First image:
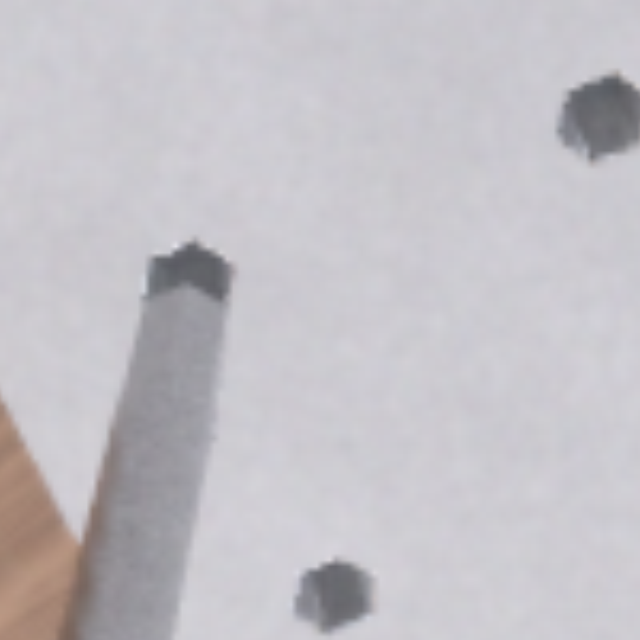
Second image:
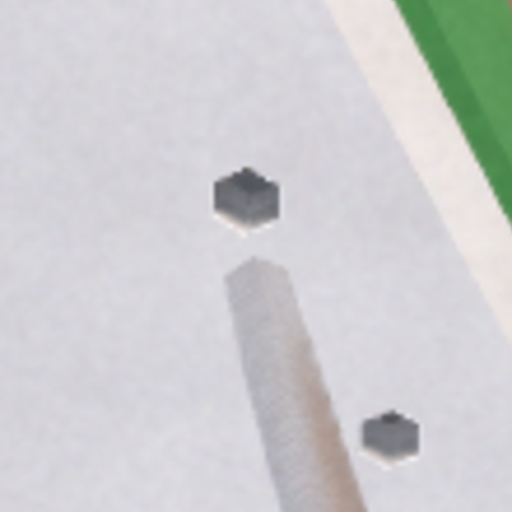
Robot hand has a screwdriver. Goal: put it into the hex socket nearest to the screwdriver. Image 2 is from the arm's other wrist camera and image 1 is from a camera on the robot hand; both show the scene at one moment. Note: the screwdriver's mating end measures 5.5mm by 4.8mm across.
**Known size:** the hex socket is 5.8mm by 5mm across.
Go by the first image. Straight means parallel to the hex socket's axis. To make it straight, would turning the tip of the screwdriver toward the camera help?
Yes
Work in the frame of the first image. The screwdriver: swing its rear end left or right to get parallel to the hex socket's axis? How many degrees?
12° right
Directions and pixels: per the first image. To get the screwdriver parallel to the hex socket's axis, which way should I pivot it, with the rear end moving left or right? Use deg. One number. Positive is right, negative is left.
12
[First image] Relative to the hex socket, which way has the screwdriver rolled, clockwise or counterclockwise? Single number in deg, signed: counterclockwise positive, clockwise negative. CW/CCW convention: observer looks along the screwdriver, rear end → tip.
7
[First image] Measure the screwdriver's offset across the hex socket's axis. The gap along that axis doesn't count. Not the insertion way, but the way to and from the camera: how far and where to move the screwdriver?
2.7 mm farther from the camera
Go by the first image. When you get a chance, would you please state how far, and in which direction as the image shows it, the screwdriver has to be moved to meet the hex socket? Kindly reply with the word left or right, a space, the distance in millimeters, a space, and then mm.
right 0.6 mm
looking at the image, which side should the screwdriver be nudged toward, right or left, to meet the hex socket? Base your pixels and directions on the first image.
right
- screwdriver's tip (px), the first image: (186, 322)
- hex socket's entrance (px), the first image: (189, 284)
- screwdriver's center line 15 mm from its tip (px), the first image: (154, 464)
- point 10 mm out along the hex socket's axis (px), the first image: (207, 371)
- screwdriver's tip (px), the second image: (256, 285)
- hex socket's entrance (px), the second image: (246, 202)
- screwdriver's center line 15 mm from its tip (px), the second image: (287, 388)
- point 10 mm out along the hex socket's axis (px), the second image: (237, 264)
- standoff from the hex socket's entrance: 8.8 mm
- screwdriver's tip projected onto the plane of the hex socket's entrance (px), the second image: (263, 229)
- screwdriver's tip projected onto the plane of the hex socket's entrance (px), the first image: (171, 247)
